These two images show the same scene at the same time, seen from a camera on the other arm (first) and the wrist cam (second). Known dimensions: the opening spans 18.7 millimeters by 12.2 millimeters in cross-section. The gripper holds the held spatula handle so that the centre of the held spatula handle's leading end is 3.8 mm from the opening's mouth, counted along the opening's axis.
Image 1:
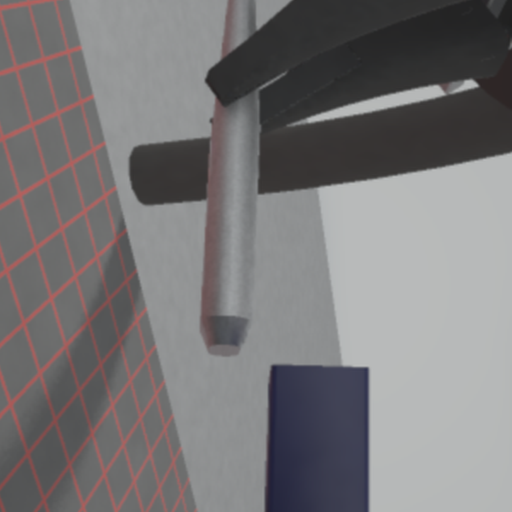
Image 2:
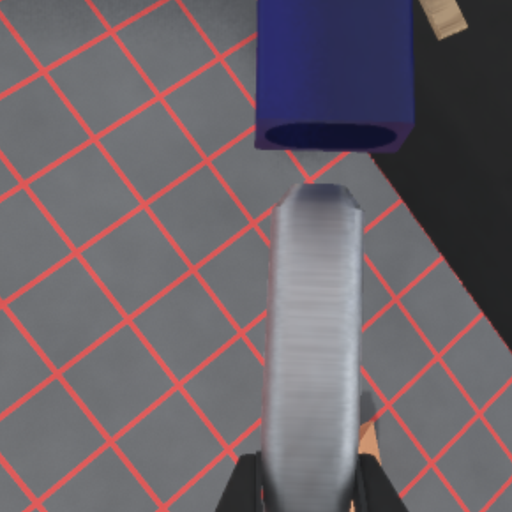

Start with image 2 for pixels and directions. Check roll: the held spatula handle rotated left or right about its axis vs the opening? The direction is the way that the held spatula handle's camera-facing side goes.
left
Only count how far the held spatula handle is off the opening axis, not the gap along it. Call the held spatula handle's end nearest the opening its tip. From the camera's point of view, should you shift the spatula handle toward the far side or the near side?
The near side
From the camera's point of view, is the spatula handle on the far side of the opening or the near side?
The far side
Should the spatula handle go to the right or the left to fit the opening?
It should go to the right.
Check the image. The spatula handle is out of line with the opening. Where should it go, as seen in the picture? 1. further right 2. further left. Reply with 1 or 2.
1
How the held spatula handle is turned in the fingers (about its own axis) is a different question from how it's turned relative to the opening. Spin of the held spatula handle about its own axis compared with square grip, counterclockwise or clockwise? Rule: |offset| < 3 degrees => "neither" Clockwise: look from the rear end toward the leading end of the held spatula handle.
counterclockwise
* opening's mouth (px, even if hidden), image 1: (315, 376)
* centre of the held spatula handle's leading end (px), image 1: (224, 350)
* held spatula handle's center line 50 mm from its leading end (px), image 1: (237, 80)
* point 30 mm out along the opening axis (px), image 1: (318, 202)
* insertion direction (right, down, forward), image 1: [-0.02, 0.96, -0.26]
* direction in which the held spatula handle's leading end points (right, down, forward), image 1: [-0.01, 0.96, -0.29]
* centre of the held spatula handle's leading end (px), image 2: (319, 187)
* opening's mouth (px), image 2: (330, 136)
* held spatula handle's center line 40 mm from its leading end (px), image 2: (309, 447)
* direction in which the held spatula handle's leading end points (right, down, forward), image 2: [0.04, -0.98, 0.19]
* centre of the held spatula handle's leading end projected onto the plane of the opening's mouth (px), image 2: (319, 164)
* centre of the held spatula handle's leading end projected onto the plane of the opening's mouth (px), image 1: (223, 373)
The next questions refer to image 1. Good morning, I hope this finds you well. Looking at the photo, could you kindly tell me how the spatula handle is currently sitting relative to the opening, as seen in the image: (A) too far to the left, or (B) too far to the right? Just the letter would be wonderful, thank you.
A
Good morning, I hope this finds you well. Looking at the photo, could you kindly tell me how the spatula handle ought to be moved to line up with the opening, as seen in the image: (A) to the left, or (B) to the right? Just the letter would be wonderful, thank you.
B
